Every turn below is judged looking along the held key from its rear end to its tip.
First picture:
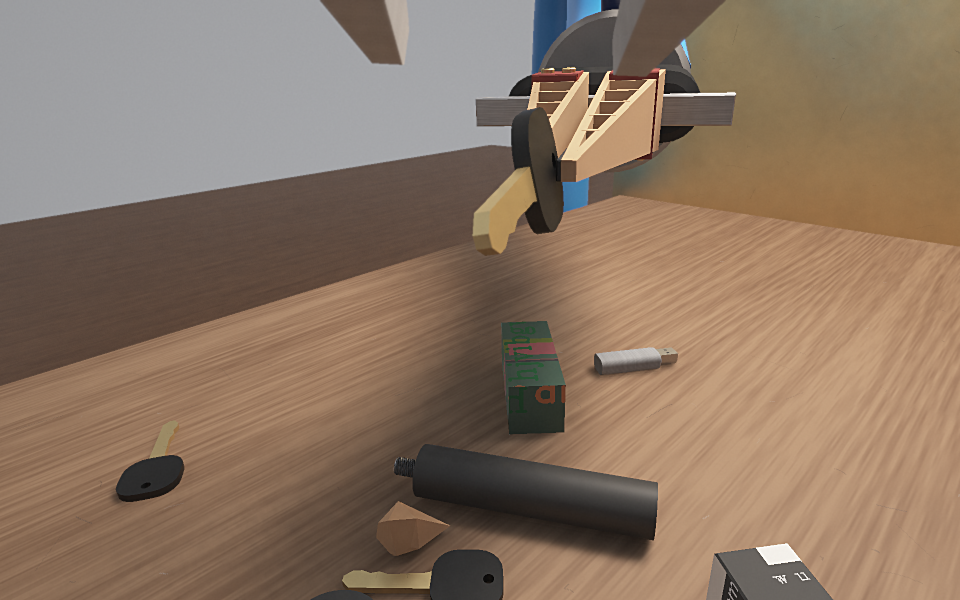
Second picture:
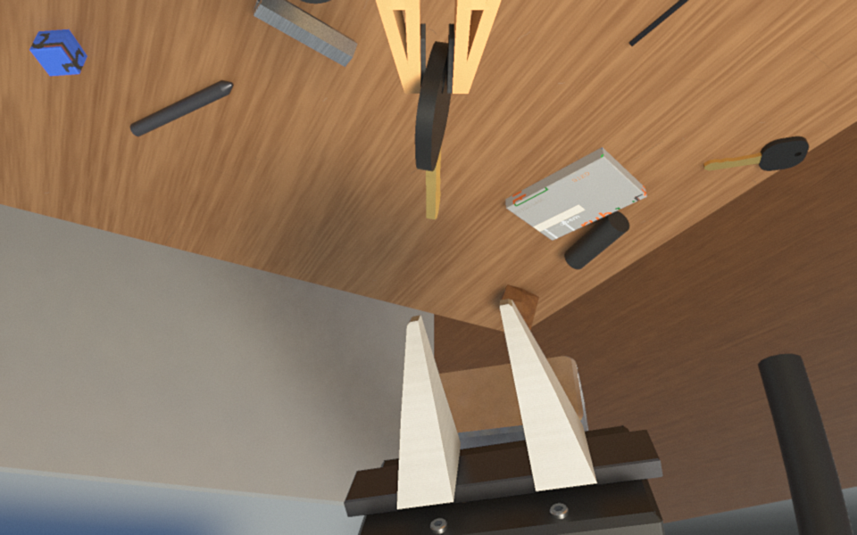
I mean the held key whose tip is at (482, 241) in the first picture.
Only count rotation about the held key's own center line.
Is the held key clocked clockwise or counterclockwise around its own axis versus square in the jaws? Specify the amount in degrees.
11.6° clockwise
